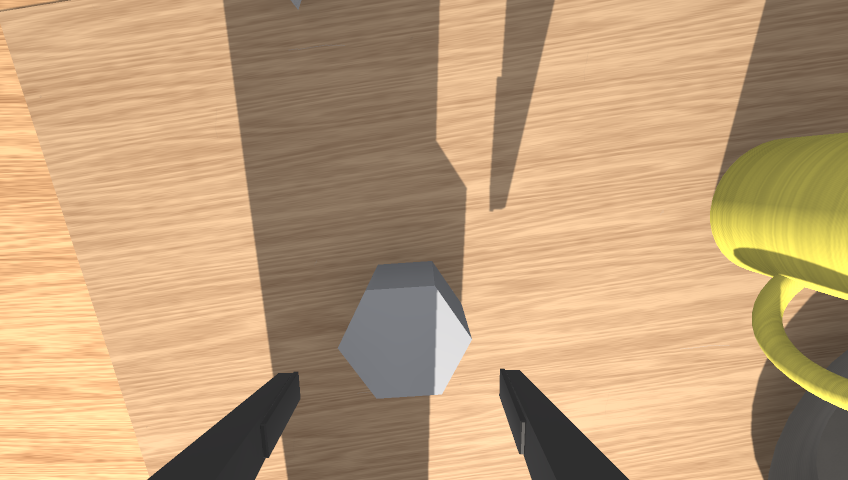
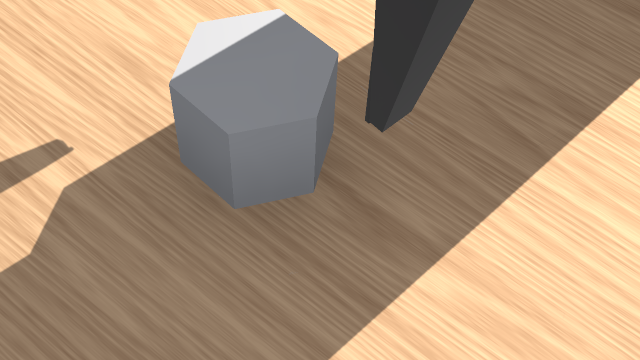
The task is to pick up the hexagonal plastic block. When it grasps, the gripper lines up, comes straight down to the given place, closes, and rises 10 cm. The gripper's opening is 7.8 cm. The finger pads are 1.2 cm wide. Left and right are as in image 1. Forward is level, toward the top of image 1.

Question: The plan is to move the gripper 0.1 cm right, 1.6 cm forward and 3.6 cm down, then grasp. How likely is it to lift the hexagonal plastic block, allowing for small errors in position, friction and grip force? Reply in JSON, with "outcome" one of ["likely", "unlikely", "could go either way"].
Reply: {"outcome": "likely"}

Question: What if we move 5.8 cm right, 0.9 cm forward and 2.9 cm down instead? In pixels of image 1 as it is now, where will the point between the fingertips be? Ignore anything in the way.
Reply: (528, 329)

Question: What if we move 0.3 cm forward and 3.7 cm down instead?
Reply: (404, 335)

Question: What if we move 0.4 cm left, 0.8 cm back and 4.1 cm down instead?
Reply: (397, 352)

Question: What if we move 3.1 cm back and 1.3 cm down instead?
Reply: (402, 430)
